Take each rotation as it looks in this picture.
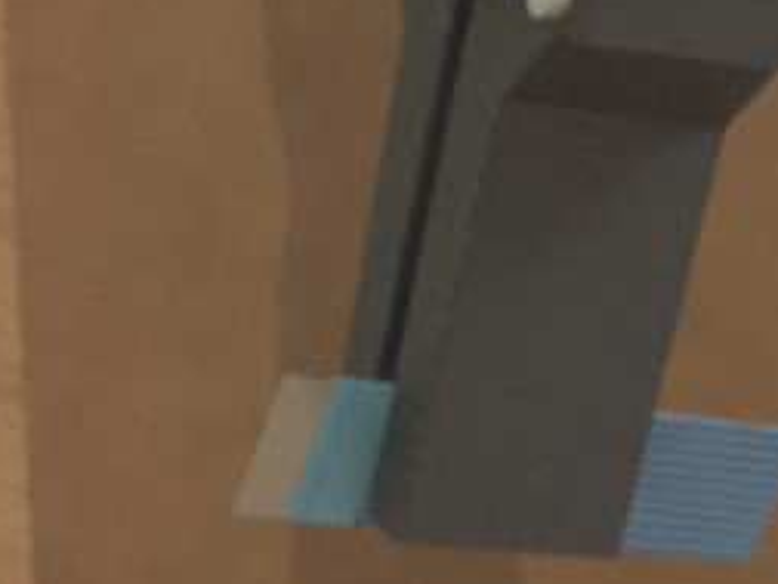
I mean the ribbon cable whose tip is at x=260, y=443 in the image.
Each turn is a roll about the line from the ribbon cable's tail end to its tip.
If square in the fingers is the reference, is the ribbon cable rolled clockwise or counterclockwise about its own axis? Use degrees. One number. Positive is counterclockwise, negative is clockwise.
-19
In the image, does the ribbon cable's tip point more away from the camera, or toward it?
toward
